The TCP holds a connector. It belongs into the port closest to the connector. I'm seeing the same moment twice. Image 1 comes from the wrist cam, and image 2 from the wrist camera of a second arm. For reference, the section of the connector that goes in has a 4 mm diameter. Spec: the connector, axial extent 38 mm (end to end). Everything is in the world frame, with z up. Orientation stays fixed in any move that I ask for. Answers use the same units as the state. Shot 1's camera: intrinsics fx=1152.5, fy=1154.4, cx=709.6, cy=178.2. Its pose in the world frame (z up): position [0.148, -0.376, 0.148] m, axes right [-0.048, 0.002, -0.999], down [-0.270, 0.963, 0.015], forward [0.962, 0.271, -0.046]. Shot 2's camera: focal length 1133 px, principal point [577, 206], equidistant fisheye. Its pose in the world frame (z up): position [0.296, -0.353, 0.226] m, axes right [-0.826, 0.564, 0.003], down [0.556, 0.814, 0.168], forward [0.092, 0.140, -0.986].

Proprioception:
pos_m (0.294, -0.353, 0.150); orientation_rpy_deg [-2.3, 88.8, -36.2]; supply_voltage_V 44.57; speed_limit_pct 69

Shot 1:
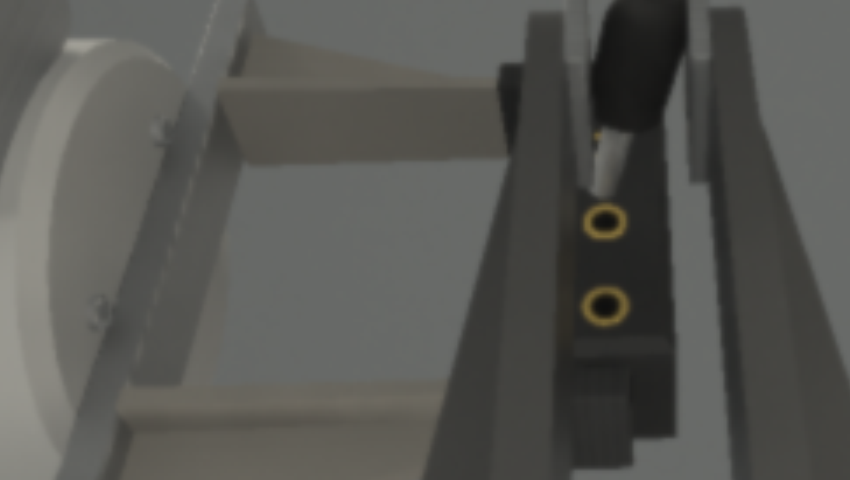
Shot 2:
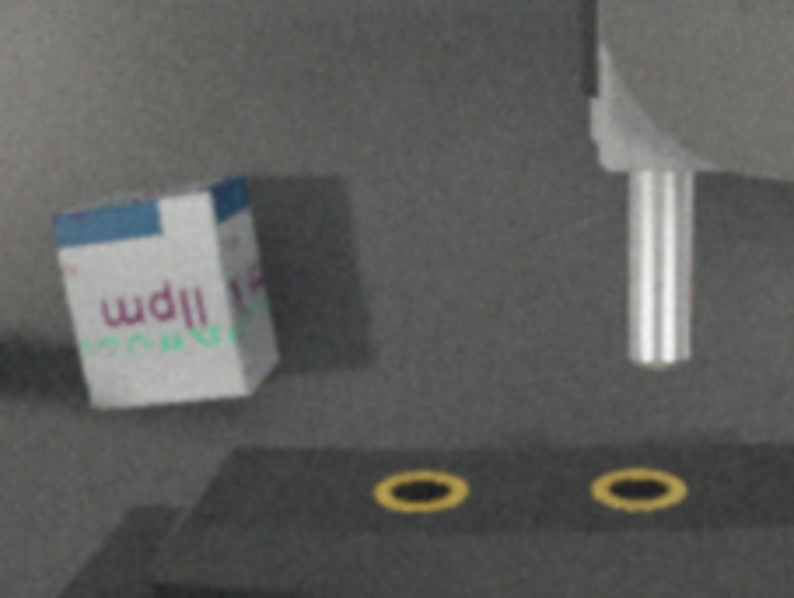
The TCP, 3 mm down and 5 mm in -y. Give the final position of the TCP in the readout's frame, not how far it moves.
(0.294, -0.358, 0.147)
